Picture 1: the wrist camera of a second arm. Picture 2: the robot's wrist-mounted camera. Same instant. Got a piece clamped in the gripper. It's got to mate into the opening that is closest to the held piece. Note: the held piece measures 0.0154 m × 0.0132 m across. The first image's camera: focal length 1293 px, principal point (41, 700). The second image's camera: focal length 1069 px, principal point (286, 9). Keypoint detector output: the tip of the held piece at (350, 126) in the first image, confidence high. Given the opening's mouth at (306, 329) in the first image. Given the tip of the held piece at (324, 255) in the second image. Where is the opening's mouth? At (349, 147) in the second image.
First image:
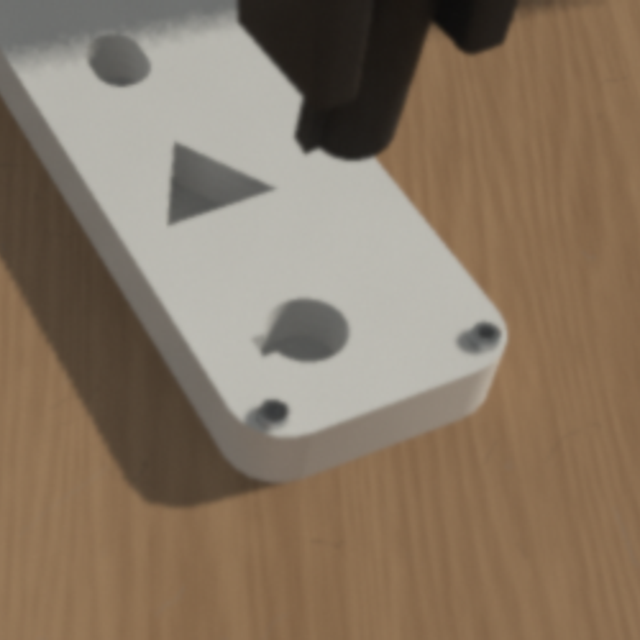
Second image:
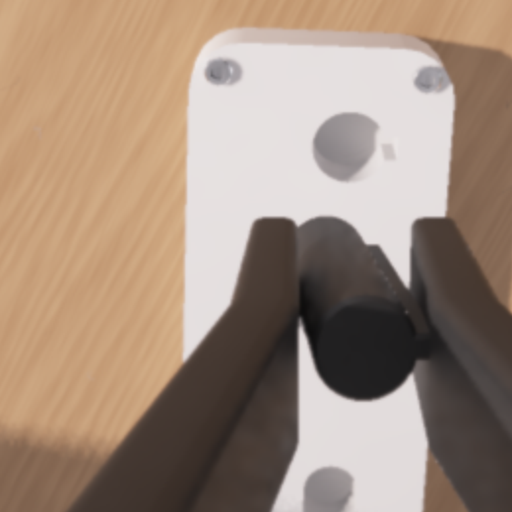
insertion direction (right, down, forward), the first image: [0.05, 0.47, 0.88]
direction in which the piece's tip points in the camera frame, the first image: [0.04, 0.28, 0.96]
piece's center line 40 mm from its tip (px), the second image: (361, 340)
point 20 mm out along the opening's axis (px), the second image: (356, 188)
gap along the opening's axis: 33.6 mm
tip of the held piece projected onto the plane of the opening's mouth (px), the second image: (318, 176)
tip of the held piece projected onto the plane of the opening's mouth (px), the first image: (318, 294)
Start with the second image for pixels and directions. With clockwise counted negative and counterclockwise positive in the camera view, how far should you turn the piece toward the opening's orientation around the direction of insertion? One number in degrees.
-2.3°
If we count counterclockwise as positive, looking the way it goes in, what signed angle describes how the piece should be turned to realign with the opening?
-2.3°
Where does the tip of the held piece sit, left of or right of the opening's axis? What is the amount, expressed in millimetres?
left, 6.5 mm
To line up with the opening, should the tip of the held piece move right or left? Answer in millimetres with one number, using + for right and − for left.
6.5
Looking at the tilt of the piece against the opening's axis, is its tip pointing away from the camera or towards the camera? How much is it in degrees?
away, 10.2°
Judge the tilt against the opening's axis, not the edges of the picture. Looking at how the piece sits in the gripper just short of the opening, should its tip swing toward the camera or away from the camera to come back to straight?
Its tip should swing 10.2° toward the camera.
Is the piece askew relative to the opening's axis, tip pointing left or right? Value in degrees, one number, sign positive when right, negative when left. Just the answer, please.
-5.8
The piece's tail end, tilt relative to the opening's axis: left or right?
right
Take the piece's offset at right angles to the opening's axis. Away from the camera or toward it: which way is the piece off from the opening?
away
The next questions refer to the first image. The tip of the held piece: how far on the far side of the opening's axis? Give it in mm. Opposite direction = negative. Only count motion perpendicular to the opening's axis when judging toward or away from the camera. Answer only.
8.2
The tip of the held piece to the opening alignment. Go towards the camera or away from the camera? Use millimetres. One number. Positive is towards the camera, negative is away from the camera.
8.2
